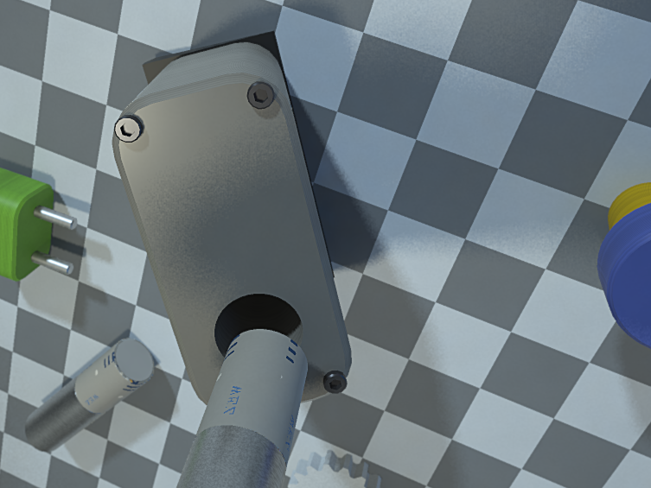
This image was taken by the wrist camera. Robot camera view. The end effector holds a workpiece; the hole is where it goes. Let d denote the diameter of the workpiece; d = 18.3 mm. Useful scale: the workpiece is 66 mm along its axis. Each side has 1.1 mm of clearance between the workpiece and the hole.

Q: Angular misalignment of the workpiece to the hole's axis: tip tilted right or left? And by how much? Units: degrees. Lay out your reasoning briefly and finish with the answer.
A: Tip at (267, 359)
30 mm back along its center line: (233, 475)
If it were straight, that would be at (270, 455)
The difference has a component of 37.8 px left
At about 5.51 px/mm, that's 37.8 / 5.51 = 6.9 mm
Its back end leans asin(6.9 / 30) = 13° that way, so its tip points right
Answer: Right, 13 deg
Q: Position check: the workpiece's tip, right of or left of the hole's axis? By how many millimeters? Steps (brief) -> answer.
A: Tip at (267, 359), hole at (258, 333)
Gap along the axis ≈ 5.1 mm
Pushed straight in, it lands at (267, 347)
Its miss has a component of 8.3 px right
Scale that way ≈ 4.34 px/mm
Offset = 8.3 / 4.34 = 1.9 mm
Answer: Right, 1.9 mm
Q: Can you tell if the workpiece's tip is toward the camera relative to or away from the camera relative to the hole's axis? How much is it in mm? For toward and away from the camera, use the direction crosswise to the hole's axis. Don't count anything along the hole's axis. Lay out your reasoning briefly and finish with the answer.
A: Tip at (267, 359), hole at (258, 333)
Gap along the axis ≈ 5.1 mm
Pushed straight in, it lands at (267, 347)
Its miss has a component of 14.0 px away from the camera
Scale that way ≈ 3.8 px/mm
Offset = 14.0 / 3.8 = 3.7 mm
Answer: Away, 3.7 mm
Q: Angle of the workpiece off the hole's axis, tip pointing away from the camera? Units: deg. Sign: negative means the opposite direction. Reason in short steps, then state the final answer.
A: Tip at (267, 359)
30 mm back along its center line: (233, 475)
If it were straight, that would be at (270, 455)
The difference has a component of 24.5 px away from the camera
At about 4.5 px/mm, that's 24.5 / 4.5 = 5.4 mm
Its back end leans asin(5.4 / 30) = 10° that way, so its tip points toward the camera
Answer: -10
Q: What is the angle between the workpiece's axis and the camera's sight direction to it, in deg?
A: 46 deg
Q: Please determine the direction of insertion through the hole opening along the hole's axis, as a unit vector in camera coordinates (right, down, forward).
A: [-0.02, -0.30, 0.95]
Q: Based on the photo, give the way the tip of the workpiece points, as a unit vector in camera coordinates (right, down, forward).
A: [0.21, -0.47, 0.86]
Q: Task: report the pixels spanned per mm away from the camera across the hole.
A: 3.8
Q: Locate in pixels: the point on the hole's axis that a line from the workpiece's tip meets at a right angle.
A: (258, 345)
